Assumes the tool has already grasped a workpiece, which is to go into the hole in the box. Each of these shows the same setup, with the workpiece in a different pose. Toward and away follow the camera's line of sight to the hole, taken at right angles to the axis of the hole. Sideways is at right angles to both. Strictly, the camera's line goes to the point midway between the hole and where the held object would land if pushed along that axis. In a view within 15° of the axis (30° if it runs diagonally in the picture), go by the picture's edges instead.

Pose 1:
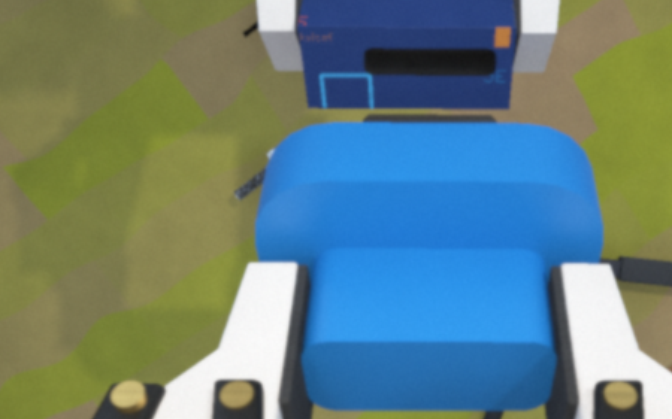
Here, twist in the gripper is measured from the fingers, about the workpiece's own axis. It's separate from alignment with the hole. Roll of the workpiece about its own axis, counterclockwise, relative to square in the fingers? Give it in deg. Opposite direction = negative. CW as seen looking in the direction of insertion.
0

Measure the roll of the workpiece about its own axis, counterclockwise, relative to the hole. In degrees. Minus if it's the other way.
0

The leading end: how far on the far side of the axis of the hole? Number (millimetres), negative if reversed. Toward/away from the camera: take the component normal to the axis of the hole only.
0.0

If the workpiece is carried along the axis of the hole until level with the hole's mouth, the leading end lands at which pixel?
(430, 62)

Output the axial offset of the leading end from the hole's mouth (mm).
23.3 mm

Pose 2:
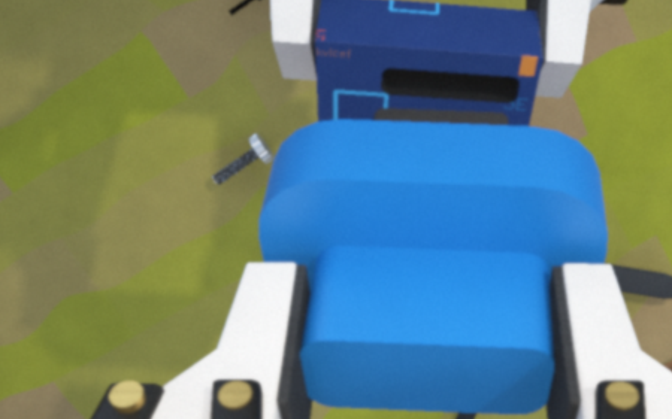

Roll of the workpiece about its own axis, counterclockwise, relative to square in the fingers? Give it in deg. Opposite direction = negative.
0

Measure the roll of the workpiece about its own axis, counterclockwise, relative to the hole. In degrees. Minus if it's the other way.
4

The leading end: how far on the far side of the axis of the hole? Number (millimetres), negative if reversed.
-0.7

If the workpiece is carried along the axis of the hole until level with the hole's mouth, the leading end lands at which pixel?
(441, 83)

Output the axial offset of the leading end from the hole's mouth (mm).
12.4 mm

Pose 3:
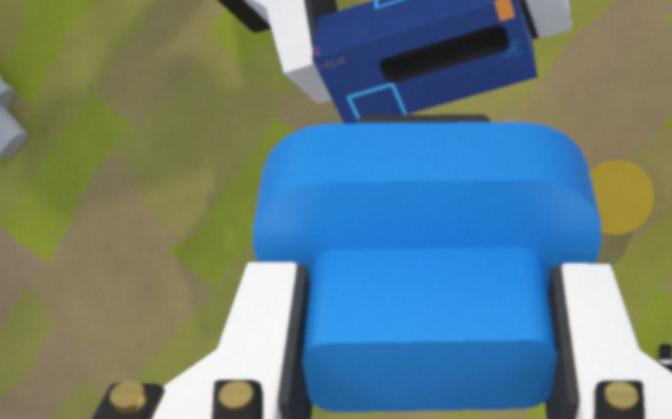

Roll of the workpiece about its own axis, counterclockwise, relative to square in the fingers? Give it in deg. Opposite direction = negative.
0

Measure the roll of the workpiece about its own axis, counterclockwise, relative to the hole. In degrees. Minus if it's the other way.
-19

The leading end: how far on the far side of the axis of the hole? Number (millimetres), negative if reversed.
0.8

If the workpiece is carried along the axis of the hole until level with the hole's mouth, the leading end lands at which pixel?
(424, 58)

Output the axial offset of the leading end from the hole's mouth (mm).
25.2 mm

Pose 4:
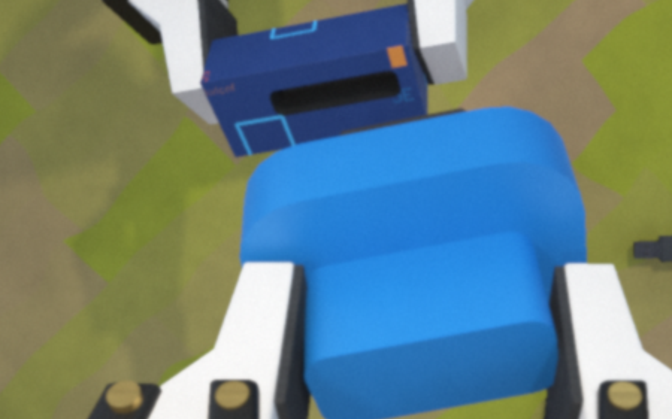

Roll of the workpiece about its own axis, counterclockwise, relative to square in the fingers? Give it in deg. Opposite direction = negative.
10

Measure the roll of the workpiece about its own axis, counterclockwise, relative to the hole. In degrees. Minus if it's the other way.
-2

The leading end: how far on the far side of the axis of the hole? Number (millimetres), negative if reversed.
-6.1

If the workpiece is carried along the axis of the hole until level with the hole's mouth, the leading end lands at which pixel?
(405, 78)

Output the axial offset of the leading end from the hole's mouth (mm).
18.6 mm

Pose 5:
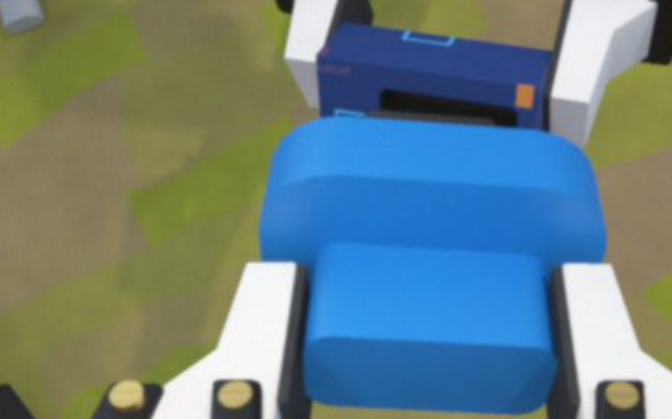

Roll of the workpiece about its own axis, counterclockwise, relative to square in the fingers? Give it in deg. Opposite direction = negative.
-5

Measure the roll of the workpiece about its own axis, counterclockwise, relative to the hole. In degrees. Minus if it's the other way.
-5

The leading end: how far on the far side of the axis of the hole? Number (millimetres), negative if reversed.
1.9

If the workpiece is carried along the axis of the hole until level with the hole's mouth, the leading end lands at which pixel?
(434, 114)

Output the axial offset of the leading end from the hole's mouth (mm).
4.0 mm
